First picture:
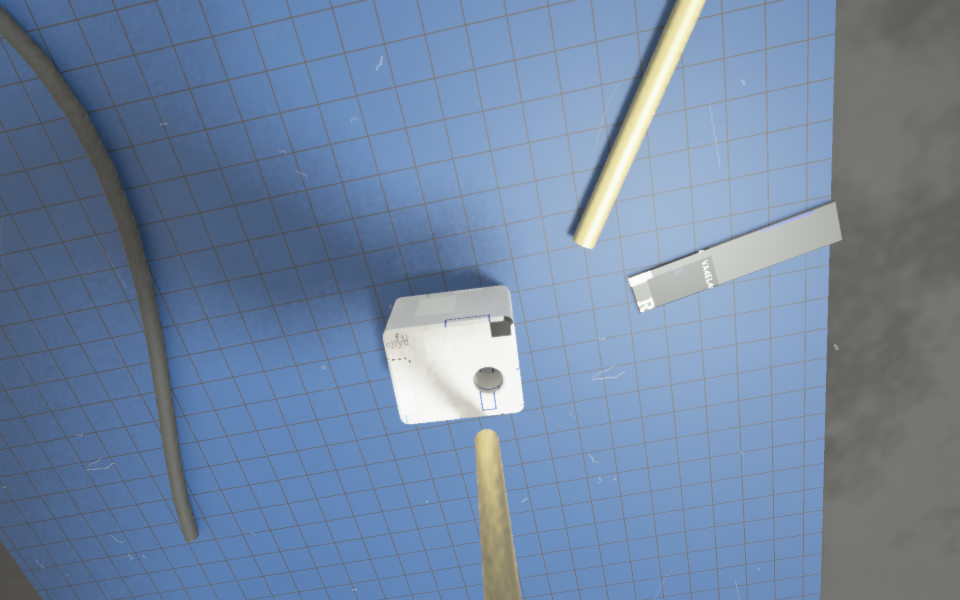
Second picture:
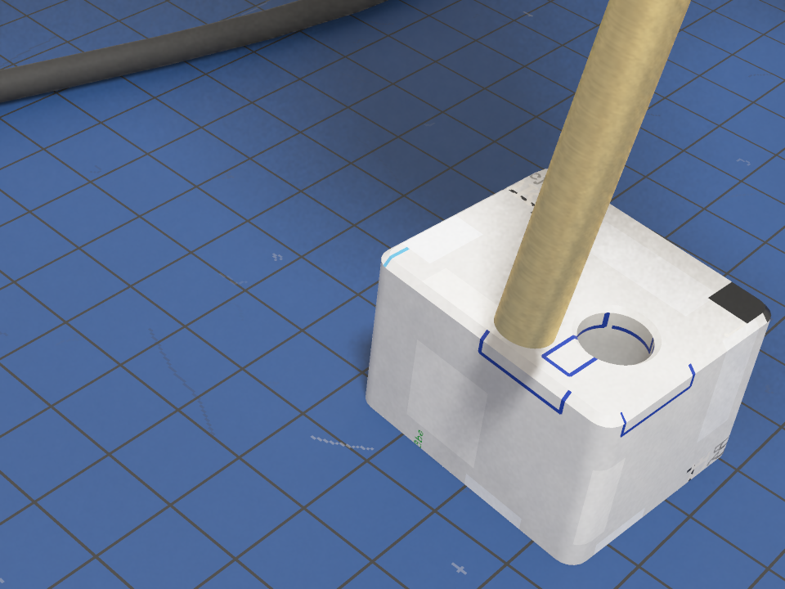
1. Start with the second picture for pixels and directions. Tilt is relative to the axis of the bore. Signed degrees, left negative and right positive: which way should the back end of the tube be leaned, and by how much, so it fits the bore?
-7.3°
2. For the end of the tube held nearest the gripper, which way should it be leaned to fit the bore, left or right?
left
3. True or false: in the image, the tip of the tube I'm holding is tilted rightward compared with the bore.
False
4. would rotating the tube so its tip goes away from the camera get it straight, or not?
yes
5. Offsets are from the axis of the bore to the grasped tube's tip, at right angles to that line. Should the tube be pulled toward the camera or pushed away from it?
pushed
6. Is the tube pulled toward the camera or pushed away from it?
pulled
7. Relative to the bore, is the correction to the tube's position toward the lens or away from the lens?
Away from the lens
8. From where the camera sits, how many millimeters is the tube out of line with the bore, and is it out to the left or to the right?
12.0 mm, to the left
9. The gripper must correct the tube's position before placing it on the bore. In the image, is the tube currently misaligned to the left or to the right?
To the left
